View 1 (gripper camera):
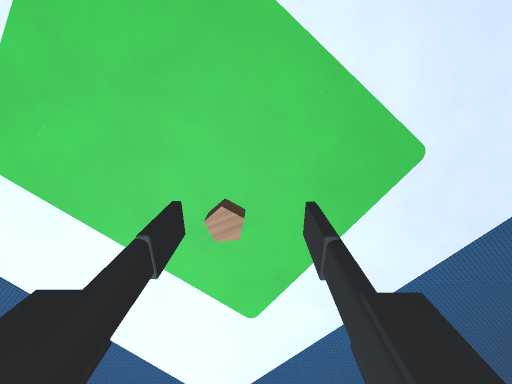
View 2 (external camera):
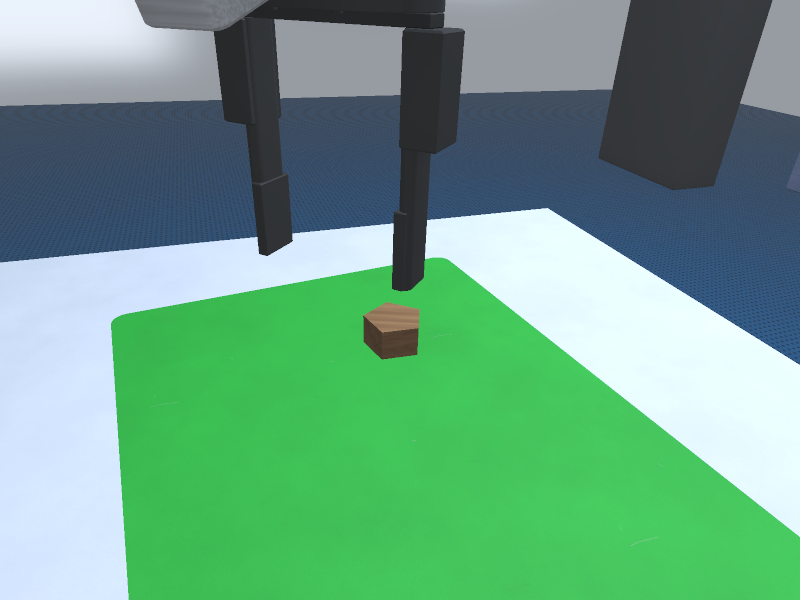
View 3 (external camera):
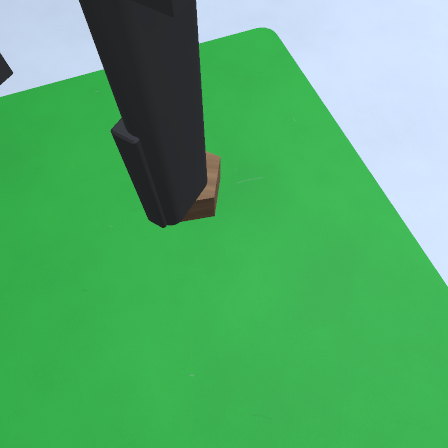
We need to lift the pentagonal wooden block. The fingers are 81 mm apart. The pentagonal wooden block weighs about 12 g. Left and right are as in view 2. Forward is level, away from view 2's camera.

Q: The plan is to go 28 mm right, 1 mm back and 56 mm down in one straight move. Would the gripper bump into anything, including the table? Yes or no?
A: No
